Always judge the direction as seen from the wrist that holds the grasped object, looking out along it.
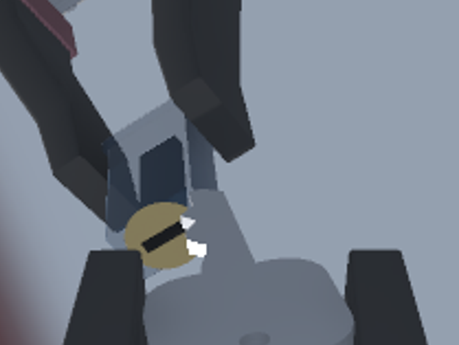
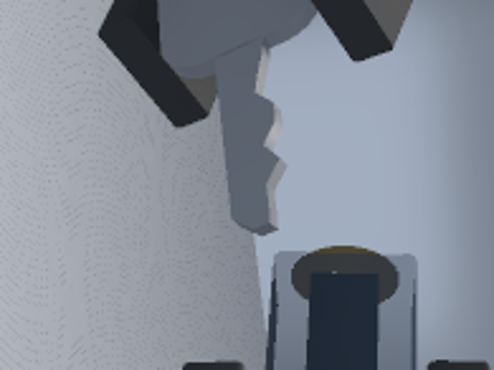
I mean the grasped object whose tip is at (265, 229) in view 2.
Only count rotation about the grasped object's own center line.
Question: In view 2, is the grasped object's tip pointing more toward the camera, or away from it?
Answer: toward
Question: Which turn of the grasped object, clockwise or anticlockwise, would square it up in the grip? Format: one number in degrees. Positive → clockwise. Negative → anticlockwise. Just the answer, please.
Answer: +7
